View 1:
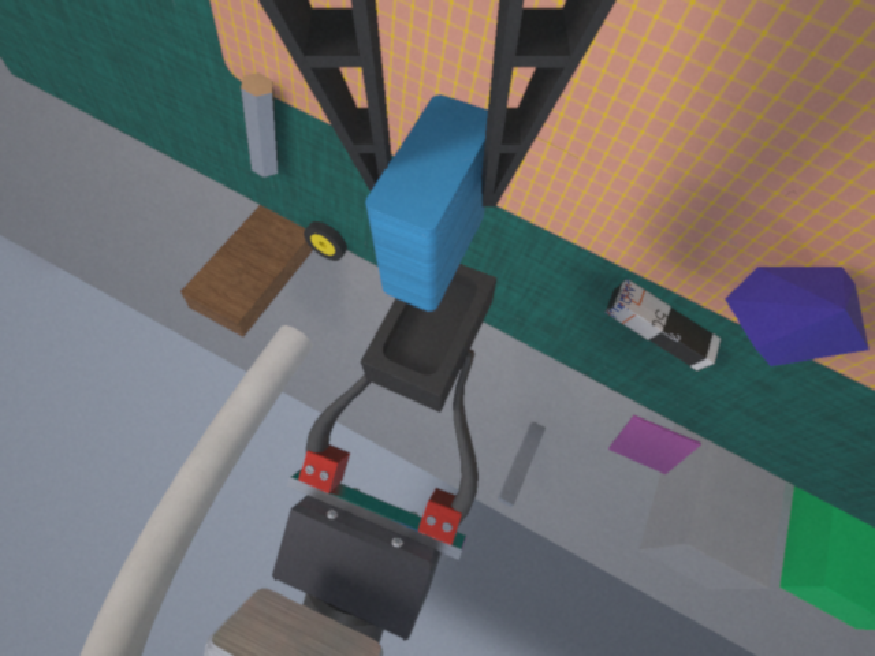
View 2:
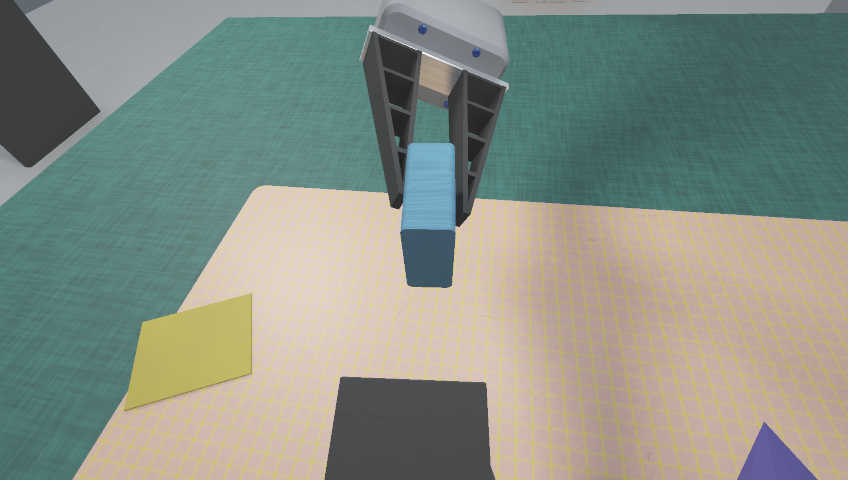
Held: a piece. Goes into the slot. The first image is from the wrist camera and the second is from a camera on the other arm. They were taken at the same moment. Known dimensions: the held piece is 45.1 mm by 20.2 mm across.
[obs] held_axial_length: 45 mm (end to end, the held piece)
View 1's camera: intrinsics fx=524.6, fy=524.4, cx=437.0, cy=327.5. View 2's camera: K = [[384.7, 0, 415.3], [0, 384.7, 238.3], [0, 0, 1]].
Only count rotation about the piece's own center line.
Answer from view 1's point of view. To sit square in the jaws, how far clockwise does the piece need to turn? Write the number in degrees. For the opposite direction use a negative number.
-25

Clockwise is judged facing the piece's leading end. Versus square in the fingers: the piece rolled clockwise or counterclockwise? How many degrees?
Counterclockwise, 25 deg

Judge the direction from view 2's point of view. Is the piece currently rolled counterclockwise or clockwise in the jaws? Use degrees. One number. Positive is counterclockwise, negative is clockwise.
25

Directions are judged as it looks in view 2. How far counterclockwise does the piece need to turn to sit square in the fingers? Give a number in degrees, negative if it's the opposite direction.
-25

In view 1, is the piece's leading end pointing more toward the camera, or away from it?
Away
